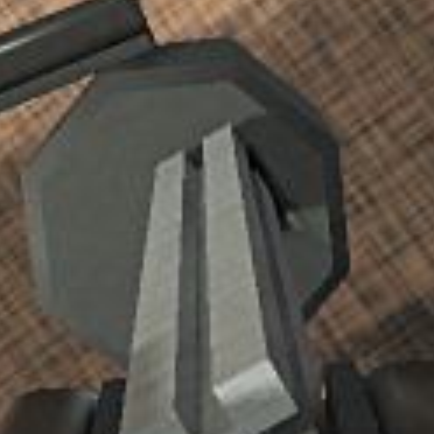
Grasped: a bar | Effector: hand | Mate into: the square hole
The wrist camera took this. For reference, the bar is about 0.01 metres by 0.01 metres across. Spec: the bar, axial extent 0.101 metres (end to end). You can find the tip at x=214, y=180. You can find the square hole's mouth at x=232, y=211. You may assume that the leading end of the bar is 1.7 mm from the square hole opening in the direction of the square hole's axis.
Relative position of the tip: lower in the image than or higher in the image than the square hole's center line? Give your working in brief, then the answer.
Tip at x=214, y=180, square hole at x=232, y=211
Gap along the axis ≈ 1.7 mm
Pushed straight in, it lands at x=214, y=178
Its miss has a component of 33.0 px up in the image
Scale that way ≈ 8.16 px/mm
Offset = 33.0 / 8.16 = 4.0 mm
Final answer: Higher
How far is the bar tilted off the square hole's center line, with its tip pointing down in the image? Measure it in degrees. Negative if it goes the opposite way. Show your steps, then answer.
Tip at x=214, y=180
50 mm back along its center line: x=221, y=275
If it were straight, that would be at x=221, y=275
The difference has a component of 0.0 px down in the image
At about 10.93 px/mm, that's 0.0 / 10.93 = 0.0 mm
Its tail end leans asin(0.0 / 50) = 0° that way
Final answer: 0
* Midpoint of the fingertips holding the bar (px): x=232, y=417
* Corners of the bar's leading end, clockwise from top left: x=157, y=165, x=230, y=124, x=271, y=196, x=198, y=236
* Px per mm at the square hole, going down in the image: 8.1
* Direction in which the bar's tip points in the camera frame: [-0.03, -0.18, 0.98]
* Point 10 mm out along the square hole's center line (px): x=234, y=227
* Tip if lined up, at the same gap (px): x=233, y=214
